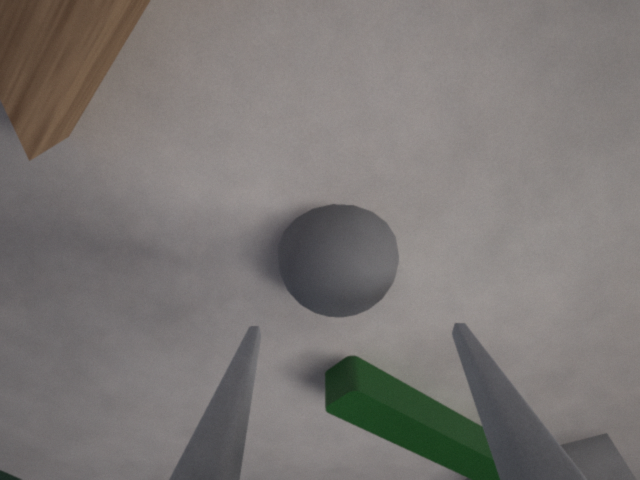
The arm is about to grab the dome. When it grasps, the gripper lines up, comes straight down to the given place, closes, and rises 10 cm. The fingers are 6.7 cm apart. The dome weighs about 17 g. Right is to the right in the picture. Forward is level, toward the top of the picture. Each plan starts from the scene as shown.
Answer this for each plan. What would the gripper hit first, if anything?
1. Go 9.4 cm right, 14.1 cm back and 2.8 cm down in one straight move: The hammer
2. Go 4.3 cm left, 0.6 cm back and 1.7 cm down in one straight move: The dome
